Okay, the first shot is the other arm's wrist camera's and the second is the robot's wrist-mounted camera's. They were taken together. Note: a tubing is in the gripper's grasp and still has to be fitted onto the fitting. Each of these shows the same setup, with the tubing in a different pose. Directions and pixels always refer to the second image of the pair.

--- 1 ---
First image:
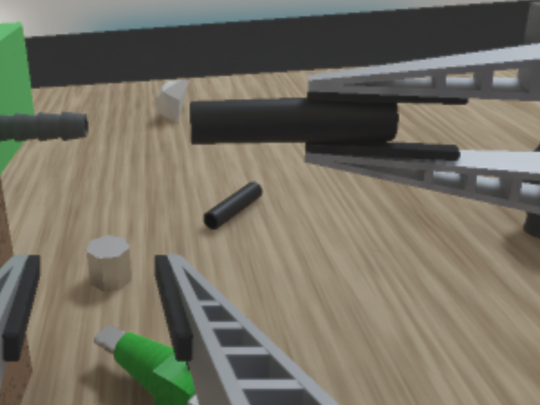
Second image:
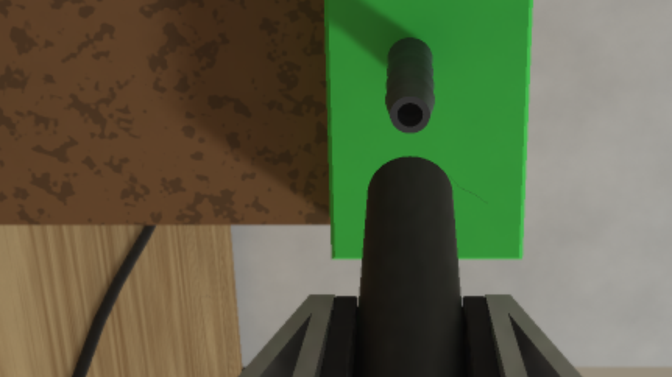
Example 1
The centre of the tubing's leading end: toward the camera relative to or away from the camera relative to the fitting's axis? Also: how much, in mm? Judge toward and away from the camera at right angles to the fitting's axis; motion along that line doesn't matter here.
0.0 mm
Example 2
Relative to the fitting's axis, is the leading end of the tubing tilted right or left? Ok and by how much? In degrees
0 degrees
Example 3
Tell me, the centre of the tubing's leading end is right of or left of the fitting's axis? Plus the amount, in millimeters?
0.0 mm
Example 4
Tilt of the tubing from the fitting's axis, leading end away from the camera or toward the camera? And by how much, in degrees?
0 degrees
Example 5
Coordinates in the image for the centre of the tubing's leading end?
(410, 194)
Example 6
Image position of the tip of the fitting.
(410, 114)
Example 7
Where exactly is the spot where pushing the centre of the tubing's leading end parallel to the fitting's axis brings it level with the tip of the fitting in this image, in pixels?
(410, 114)
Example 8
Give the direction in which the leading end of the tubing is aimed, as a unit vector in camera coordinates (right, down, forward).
[0.00, -0.36, 0.93]
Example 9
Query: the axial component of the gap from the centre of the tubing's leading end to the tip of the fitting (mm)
27.3 mm

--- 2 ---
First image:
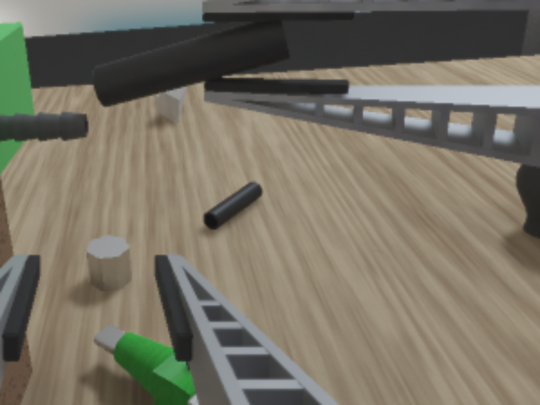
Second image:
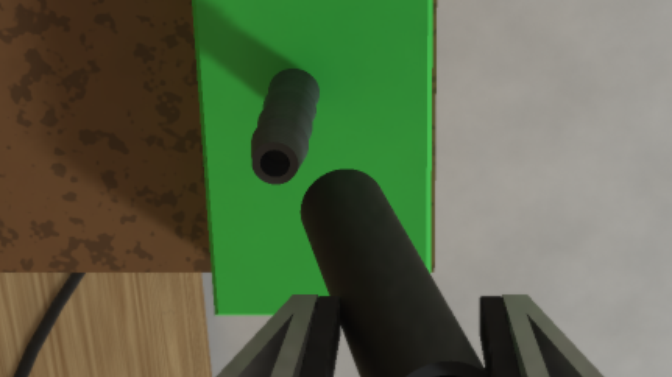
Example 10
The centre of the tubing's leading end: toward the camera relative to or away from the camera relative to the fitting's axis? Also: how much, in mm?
Away, 2.7 mm
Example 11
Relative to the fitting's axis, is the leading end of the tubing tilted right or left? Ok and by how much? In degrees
Left, 13 degrees
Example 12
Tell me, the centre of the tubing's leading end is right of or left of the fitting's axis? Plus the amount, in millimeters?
Right, 9.8 mm
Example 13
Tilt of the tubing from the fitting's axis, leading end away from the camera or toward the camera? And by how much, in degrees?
Away, 6 degrees
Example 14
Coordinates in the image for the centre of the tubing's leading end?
(342, 207)
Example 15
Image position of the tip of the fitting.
(274, 163)
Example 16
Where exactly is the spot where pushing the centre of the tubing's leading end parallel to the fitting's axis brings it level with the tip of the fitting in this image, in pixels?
(344, 194)
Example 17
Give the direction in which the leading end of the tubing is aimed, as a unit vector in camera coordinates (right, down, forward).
[-0.24, -0.29, 0.92]
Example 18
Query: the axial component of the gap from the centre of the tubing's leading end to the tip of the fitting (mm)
3.8 mm

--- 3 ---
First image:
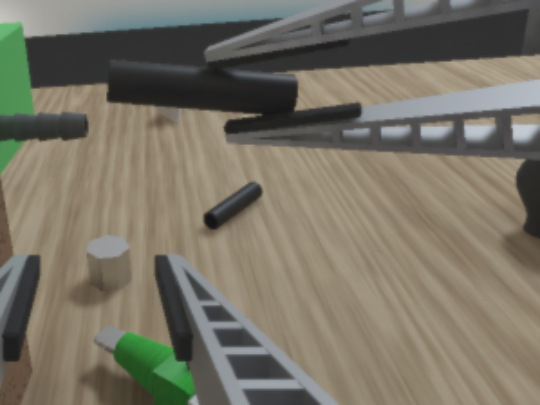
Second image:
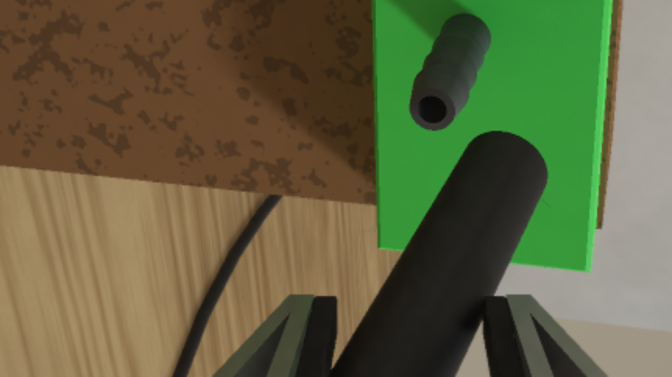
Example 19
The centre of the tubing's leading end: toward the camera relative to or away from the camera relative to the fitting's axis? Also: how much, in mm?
Away, 0.8 mm
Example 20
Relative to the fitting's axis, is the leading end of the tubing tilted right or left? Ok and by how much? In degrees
Right, 7 degrees
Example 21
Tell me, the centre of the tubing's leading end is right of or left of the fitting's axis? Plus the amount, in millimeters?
Right, 11.5 mm
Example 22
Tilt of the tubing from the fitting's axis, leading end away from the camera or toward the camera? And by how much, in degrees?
Toward, 9 degrees
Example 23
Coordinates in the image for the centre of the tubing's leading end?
(505, 167)
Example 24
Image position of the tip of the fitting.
(432, 109)
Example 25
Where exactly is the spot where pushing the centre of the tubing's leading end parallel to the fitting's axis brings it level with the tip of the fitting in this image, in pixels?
(512, 145)
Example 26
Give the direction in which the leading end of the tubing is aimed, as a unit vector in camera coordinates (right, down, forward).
[0.36, -0.49, 0.79]
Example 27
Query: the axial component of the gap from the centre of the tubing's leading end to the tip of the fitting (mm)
6.2 mm

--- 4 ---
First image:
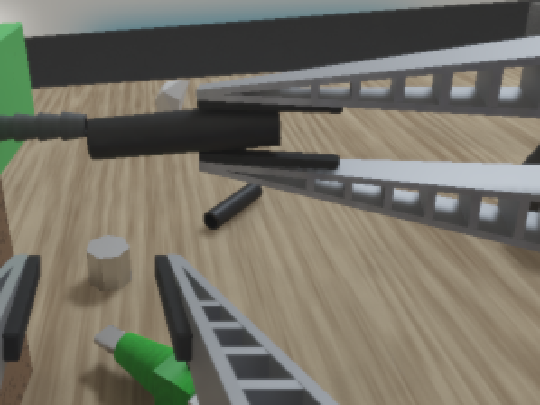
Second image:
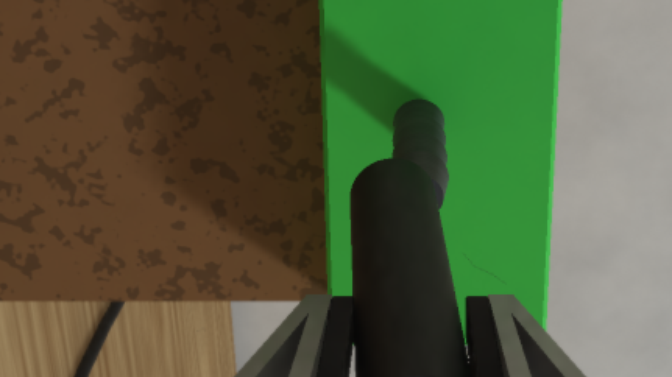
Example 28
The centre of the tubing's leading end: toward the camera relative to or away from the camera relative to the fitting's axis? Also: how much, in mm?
Toward, 0.7 mm
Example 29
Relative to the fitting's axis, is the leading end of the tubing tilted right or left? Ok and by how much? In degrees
Left, 4 degrees
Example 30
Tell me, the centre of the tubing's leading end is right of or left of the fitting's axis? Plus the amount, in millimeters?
Left, 3.6 mm
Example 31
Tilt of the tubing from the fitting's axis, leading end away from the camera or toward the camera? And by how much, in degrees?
0 degrees
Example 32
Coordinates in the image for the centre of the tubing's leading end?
(392, 196)
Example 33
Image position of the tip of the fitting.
(420, 197)
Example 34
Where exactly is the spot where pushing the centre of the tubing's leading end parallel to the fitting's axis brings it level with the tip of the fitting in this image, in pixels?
(392, 192)
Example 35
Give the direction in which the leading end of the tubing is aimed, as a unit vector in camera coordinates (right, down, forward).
[-0.06, -0.35, 0.94]
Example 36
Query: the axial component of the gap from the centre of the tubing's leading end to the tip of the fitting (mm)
1.1 mm
